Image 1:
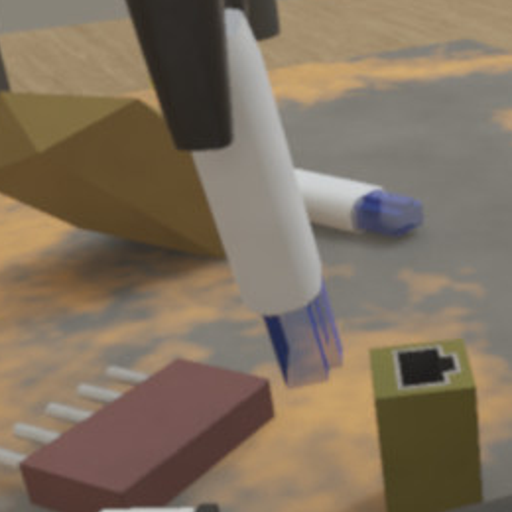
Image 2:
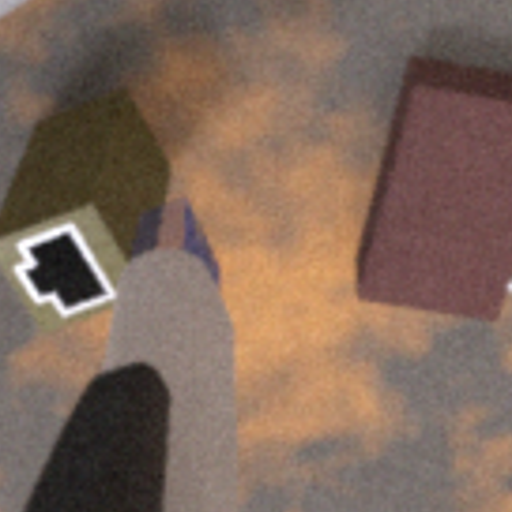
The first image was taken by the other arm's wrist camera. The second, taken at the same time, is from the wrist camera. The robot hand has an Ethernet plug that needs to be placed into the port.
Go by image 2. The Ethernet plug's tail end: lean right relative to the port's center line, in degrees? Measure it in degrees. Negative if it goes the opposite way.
3
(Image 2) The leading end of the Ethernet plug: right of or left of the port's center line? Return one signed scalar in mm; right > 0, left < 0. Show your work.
Leading end at (180, 239), port at (67, 270)
Gap along the axis ≈ 2.8 mm
Pushed straight in, it lands at (182, 225)
Its miss has a component of 102.4 px right
Scale that way ≈ 7.35 px/mm
Offset = 102.4 / 7.35 = 13.9 mm
Answer: 13.9
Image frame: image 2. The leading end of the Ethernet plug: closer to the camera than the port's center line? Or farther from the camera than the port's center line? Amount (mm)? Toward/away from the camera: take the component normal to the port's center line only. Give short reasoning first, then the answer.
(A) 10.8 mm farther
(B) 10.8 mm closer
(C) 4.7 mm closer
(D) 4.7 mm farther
Image 2: leading end at (180, 239), port at (67, 270)
Image 1: leading end at (309, 365), port at (420, 367)
Let g be the gap along the axis, d the offset away from image 2's camera, and s the offset to the right in image 2
s ≈ 13.9 mm
In image 2 it looks -6.8 mm out along the axis: 0.67 g + 0.74 d - 0.05 s = -6.8
In image 1 it looks -17.6 mm across the axis (right is positive): 0.56 d - 0.83 s = -17.6
Solving: g = 2.8 mm, d = -10.8 mm
Answer: B
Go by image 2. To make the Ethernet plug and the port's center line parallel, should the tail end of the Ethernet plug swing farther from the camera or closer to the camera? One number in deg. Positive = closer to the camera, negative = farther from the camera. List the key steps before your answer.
If it were straight, the Ethernet plug would be seen about 40° from end-on
It's seen about 32° from end-on
Its tail end leans 40 - 32 = 8° closer to the camera, so its leading end points farther from the camera
Answer: -8
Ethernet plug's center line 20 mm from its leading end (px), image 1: (275, 257)
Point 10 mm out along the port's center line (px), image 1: (415, 312)
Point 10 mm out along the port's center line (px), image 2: (51, 325)
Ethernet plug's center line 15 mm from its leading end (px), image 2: (175, 310)
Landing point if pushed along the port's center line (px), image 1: (311, 380)
